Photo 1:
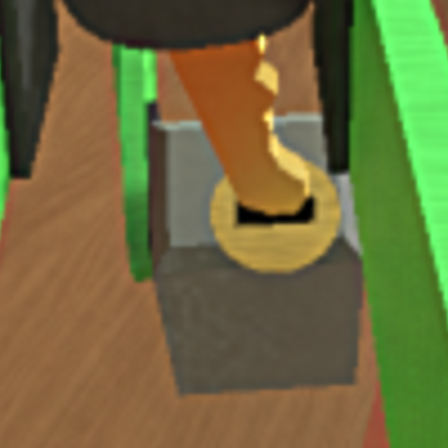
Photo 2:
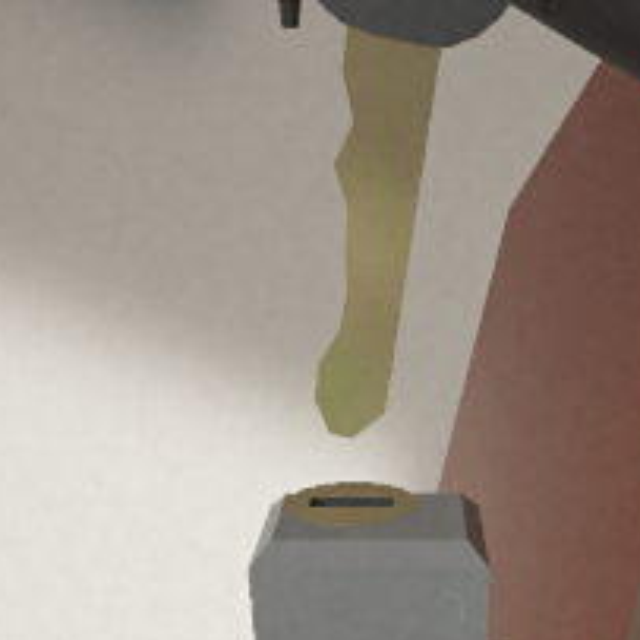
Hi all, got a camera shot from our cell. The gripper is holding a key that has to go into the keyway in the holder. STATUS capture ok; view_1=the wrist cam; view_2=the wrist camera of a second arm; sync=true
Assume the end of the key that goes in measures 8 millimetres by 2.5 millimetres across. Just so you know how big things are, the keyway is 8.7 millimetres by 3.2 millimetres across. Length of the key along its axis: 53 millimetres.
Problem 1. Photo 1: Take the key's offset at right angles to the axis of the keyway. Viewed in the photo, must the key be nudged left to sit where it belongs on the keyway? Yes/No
Yes
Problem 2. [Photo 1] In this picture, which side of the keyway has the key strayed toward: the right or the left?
It has strayed toward the right.
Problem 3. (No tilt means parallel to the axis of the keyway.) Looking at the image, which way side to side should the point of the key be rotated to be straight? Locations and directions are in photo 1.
Left
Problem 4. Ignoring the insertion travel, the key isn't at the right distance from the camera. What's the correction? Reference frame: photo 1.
Move it farther from the camera.
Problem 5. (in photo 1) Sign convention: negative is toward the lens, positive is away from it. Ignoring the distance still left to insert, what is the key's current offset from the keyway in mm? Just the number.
-2
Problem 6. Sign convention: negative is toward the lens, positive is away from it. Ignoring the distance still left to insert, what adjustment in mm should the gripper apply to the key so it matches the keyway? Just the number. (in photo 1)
2
